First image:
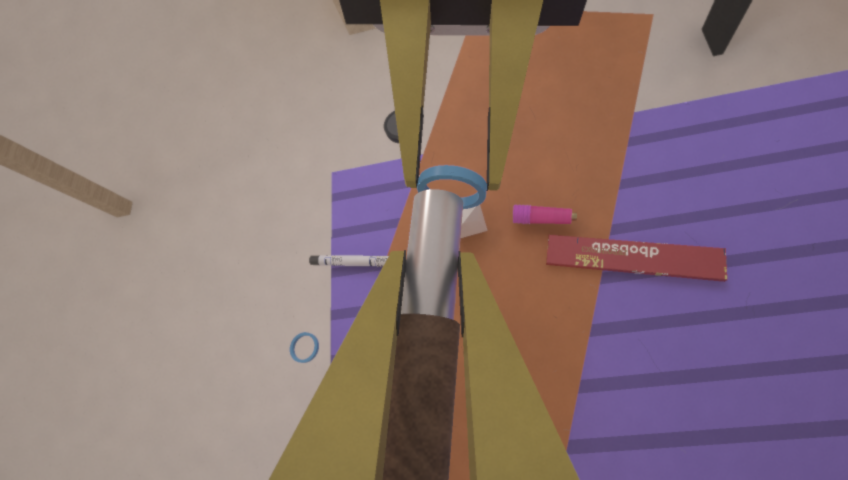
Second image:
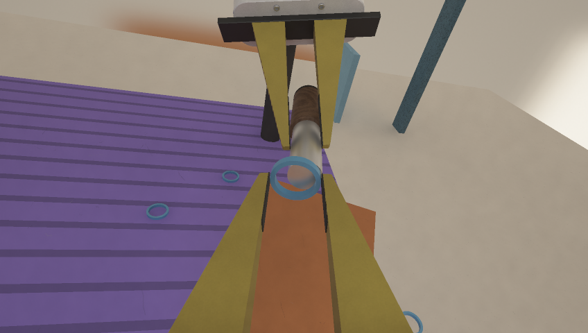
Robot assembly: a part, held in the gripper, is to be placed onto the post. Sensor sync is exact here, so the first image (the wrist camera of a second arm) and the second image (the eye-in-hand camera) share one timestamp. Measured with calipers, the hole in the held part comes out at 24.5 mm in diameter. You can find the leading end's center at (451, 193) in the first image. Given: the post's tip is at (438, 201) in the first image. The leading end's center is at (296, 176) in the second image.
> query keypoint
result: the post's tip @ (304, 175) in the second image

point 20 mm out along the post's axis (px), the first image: (442, 162)
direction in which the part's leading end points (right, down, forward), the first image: [-0.14, 0.92, -0.36]
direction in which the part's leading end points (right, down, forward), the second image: [0.09, -0.61, 0.79]
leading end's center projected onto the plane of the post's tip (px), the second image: (296, 173)
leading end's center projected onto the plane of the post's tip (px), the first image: (450, 200)

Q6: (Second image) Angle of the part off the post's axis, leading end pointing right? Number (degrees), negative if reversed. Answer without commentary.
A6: 3

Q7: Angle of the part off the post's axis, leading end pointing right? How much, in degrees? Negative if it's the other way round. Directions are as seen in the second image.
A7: 3

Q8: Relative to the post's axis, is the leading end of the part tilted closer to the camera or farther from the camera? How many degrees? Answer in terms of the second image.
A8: closer, 1 deg

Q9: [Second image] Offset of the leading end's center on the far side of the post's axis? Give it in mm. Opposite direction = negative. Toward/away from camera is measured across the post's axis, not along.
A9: -2

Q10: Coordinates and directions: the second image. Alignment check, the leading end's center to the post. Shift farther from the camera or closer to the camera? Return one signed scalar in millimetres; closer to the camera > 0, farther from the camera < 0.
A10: -2

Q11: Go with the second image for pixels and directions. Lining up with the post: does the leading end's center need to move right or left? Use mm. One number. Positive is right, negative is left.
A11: 5

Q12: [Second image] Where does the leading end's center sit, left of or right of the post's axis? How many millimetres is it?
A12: left, 5 mm

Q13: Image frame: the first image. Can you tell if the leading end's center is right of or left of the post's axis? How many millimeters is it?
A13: right, 5 mm

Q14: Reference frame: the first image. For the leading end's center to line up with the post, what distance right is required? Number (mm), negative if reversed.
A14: -5
